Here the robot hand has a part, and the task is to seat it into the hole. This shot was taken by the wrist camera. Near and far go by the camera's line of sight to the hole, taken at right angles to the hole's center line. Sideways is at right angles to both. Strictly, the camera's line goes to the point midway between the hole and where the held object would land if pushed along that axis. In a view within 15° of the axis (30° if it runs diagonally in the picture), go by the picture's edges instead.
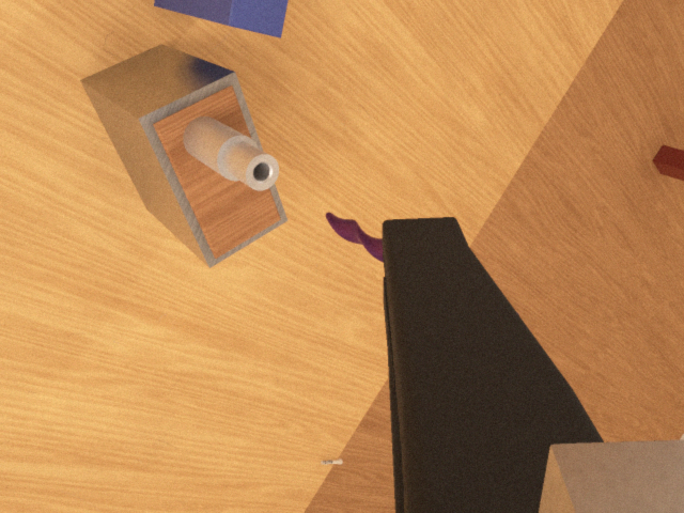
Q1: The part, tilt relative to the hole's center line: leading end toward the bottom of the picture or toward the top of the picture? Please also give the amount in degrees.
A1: 0 degrees
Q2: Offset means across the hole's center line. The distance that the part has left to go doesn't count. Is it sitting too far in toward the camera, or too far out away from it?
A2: Too far in toward the camera
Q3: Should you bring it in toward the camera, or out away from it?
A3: Out away from it
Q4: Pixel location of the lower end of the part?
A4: [332, 219]
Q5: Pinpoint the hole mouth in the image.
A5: [262, 172]
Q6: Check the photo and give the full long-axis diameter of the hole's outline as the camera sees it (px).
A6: 19 px
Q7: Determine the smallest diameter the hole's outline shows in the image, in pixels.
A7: 16 px
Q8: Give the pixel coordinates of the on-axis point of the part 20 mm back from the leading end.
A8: [374, 244]
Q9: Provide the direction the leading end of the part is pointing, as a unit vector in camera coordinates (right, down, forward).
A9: [-0.57, -0.38, 0.73]
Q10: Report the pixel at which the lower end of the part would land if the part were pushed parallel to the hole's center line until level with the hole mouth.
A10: [257, 174]
